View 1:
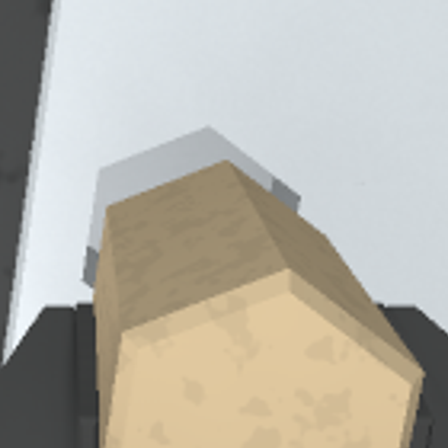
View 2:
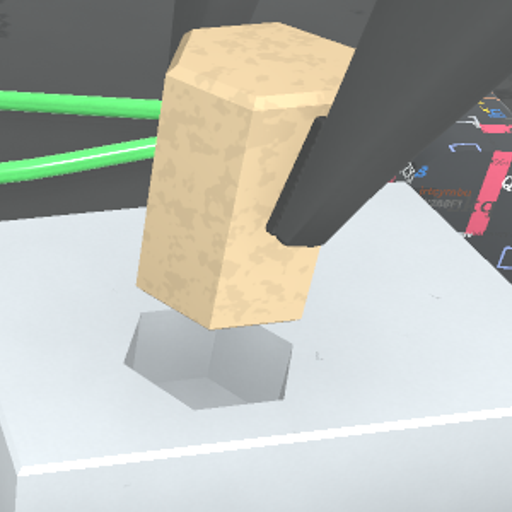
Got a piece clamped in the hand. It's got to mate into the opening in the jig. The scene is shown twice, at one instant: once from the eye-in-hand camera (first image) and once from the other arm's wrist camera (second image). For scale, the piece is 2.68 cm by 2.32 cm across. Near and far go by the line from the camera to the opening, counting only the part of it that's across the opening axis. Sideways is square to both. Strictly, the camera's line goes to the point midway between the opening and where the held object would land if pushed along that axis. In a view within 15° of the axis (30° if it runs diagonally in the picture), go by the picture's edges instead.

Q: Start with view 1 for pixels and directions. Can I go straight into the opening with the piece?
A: Yes. It's lined up and straight, so guide it straight in.
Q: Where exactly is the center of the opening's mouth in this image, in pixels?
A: (190, 239)
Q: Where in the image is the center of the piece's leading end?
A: (205, 277)
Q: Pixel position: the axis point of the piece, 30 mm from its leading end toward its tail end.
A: (249, 406)
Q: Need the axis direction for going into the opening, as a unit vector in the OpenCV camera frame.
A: [0.00, -0.16, 0.99]
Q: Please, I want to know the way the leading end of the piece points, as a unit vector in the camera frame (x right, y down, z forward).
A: [0.00, -0.16, 0.99]
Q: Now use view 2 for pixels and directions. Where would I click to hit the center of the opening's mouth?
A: (208, 353)
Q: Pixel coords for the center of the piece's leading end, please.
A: (222, 283)
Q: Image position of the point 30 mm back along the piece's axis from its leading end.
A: (259, 98)
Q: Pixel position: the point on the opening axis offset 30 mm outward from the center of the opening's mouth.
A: (242, 188)
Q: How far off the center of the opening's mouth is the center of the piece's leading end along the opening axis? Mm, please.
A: 14 mm
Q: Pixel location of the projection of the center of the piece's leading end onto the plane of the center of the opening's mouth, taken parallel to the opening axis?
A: (207, 353)
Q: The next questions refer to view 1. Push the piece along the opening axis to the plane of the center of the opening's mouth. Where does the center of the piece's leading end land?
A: (191, 237)
